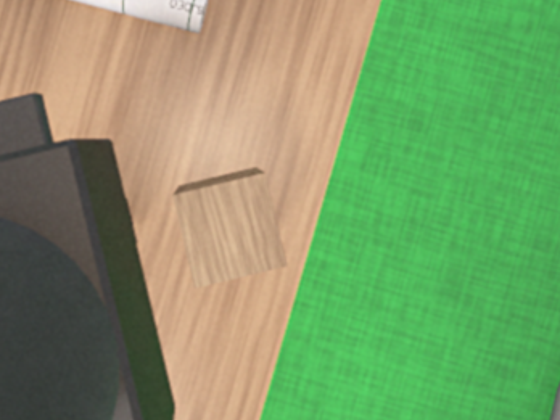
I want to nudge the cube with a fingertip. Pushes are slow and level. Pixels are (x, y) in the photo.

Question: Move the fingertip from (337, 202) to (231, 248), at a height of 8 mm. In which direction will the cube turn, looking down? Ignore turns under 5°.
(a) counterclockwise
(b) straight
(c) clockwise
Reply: c

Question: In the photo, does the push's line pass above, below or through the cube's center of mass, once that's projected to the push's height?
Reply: Below it

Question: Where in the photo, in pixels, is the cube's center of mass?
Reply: (228, 222)
